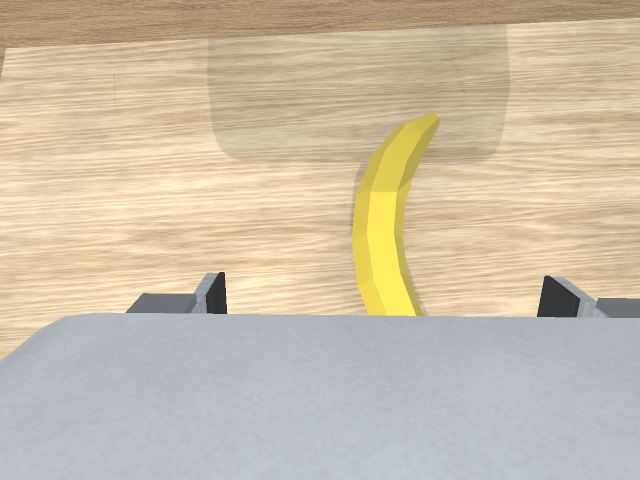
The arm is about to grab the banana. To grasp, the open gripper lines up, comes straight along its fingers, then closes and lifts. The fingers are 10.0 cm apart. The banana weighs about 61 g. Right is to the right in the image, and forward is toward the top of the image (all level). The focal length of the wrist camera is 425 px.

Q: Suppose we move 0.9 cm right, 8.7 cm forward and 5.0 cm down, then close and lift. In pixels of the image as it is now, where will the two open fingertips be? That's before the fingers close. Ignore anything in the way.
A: (276, 141) and (478, 143)

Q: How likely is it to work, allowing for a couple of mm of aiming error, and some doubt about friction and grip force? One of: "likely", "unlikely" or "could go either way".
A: unlikely

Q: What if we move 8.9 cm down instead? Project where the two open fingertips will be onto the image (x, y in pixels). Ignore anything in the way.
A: (261, 328) and (452, 330)

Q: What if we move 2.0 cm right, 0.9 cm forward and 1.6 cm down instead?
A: (292, 283) and (565, 286)
